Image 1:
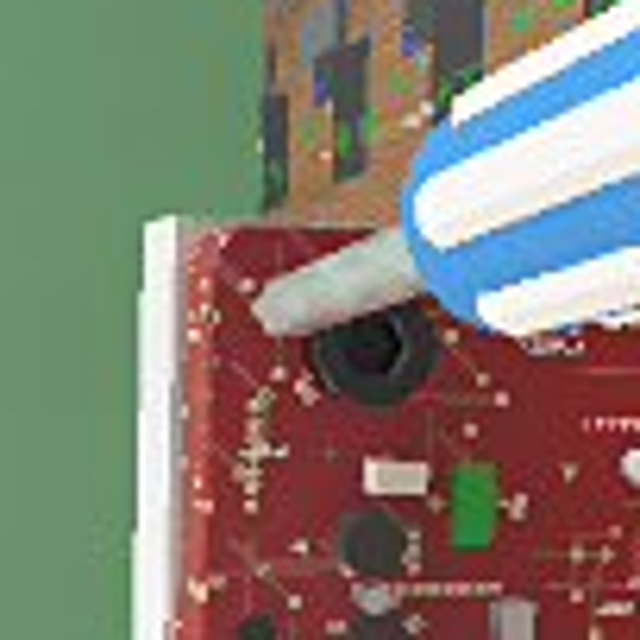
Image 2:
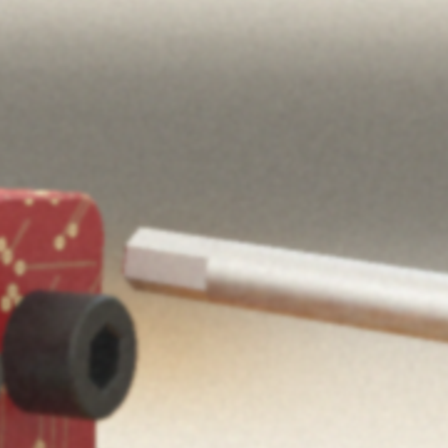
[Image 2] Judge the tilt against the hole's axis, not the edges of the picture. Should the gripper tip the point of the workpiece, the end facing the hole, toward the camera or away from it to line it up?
Away from it
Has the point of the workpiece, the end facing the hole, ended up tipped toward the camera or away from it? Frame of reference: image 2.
Toward the camera
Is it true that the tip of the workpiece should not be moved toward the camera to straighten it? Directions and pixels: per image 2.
Yes
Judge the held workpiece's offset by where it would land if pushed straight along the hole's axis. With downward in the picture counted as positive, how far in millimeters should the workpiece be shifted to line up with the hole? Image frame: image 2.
+10.9 mm
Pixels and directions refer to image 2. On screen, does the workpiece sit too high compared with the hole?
Yes
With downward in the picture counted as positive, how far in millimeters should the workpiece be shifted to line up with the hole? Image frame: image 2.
+10.9 mm
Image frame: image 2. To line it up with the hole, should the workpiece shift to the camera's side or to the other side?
the camera's side
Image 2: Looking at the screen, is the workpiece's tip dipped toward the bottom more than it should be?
No
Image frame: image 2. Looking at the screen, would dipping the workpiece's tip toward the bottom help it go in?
Yes
